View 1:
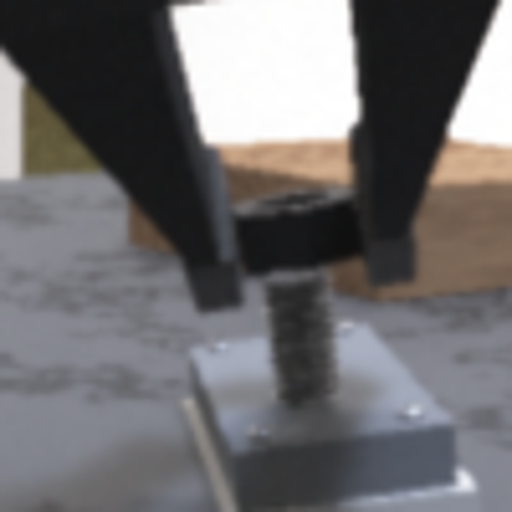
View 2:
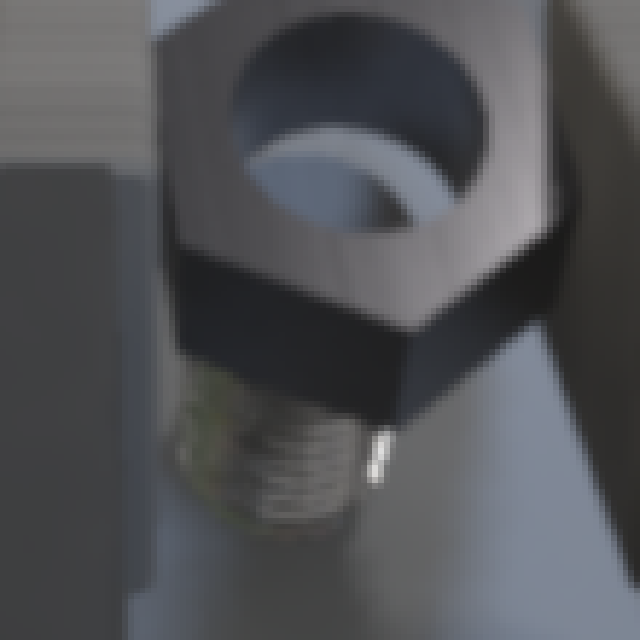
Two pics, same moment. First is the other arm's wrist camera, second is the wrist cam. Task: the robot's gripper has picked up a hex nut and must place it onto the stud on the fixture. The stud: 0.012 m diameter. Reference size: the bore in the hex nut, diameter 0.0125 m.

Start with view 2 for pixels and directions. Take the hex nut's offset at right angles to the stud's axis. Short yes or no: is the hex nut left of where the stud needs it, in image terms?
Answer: No
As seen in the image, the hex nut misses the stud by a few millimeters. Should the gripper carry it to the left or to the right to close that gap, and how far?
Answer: To the left, 1.4 mm
